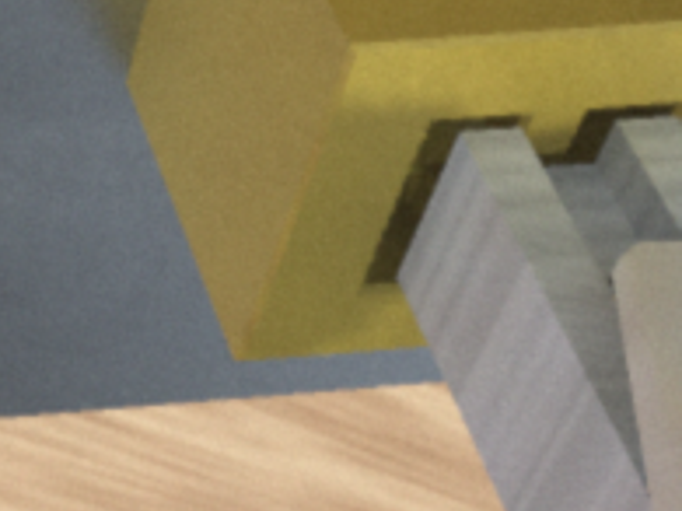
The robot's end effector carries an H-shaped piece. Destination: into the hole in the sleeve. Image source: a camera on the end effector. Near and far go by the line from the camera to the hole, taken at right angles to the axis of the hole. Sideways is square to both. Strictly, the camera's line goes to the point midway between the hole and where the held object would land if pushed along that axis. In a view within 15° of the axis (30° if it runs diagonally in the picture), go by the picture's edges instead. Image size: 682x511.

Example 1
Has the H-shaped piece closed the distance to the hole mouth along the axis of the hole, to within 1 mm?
yes
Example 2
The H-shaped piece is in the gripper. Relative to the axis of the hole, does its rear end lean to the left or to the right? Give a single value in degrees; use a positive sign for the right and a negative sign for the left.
0
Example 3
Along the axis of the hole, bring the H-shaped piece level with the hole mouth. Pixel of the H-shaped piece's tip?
(530, 197)
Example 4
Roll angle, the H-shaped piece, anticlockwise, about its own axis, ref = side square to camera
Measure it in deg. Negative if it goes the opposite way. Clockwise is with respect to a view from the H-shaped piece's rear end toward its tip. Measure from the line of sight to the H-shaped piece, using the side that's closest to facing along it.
-34
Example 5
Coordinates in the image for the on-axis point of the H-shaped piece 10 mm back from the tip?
(598, 324)
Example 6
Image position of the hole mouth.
(516, 202)
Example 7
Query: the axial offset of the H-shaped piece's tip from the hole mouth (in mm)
0.2
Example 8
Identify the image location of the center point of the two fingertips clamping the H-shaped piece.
(602, 352)
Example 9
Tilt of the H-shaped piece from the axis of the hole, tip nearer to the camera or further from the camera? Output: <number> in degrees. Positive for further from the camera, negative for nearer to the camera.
0
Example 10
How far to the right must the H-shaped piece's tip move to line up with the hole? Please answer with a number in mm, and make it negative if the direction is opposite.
-0.8
